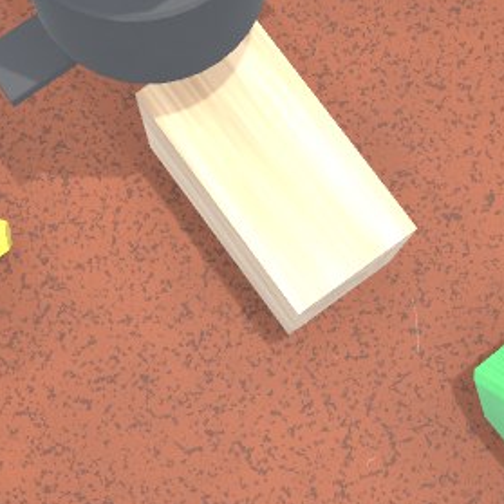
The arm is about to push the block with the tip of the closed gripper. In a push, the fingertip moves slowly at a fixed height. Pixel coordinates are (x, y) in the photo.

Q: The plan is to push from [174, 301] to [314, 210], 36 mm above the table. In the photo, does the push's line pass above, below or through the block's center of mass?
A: Below it

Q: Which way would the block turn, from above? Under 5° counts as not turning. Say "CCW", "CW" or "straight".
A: CCW
